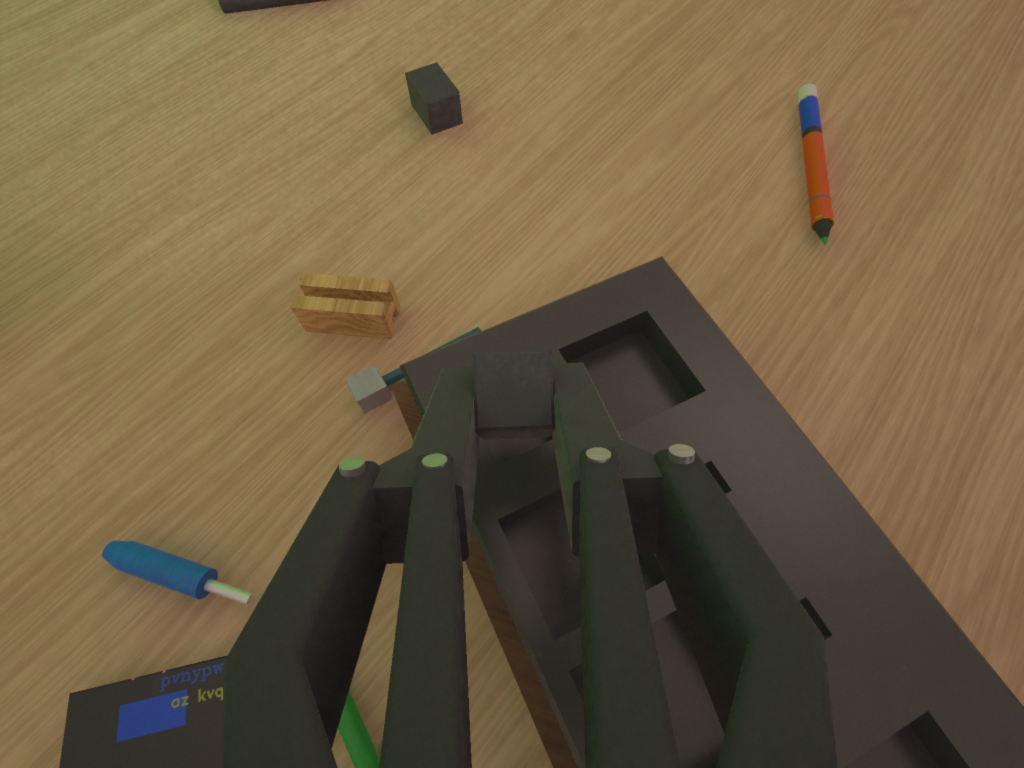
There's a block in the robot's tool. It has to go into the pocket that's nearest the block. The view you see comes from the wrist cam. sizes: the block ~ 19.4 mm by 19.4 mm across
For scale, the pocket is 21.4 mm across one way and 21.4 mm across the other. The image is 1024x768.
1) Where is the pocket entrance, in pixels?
[513, 422]
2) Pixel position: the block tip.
[515, 406]
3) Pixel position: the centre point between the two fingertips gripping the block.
[514, 393]
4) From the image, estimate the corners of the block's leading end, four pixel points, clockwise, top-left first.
[484, 378], [543, 375], [546, 434], [486, 437]
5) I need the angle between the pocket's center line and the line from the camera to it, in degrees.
23
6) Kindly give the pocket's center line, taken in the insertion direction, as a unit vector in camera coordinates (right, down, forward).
[0.02, 0.46, 0.89]
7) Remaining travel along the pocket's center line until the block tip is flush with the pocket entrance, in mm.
15.9 mm
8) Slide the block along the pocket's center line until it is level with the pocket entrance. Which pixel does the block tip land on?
[516, 427]
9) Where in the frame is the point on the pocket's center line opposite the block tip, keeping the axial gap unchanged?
[512, 401]
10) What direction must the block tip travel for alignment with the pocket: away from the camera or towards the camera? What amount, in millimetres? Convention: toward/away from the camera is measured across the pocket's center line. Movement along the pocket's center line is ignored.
1.5 mm away
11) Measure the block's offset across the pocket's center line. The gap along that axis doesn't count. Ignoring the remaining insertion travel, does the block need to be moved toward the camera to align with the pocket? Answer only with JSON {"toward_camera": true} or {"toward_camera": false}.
{"toward_camera": false}
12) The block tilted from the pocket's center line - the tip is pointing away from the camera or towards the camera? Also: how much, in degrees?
18° away
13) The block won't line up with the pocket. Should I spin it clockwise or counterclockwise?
Spin it 24° counterclockwise.
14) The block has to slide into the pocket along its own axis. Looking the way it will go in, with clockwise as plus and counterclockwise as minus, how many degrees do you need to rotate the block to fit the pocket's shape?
-24°
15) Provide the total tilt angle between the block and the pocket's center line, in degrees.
18
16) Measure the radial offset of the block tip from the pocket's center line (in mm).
1.6
